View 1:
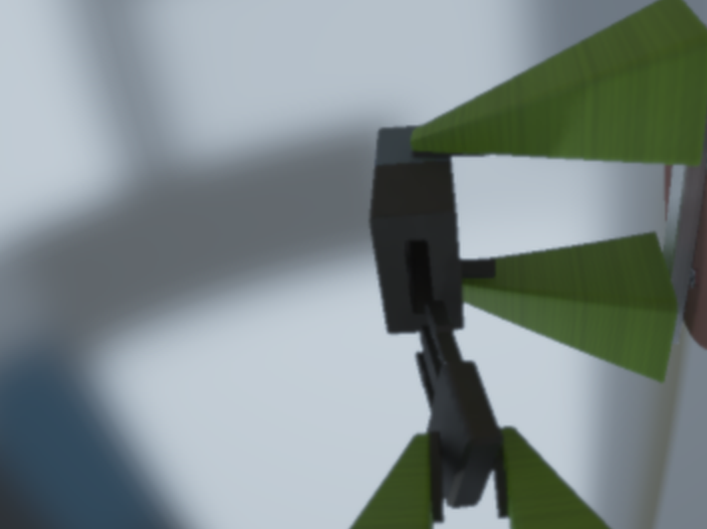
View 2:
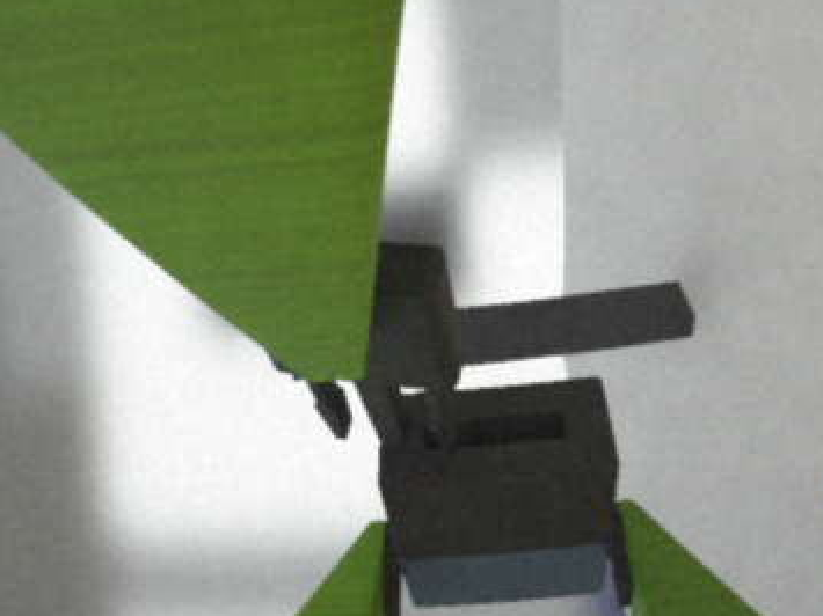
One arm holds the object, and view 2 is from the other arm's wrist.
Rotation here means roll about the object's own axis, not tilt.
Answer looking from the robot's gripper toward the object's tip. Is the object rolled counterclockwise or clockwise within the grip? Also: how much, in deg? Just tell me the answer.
clockwise, 13°

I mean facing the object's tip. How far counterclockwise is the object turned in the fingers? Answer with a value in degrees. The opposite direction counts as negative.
13

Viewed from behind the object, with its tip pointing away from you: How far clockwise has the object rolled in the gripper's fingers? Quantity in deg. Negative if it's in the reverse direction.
13

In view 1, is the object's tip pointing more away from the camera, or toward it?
away

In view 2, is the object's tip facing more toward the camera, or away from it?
away

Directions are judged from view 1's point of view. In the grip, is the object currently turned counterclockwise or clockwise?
clockwise
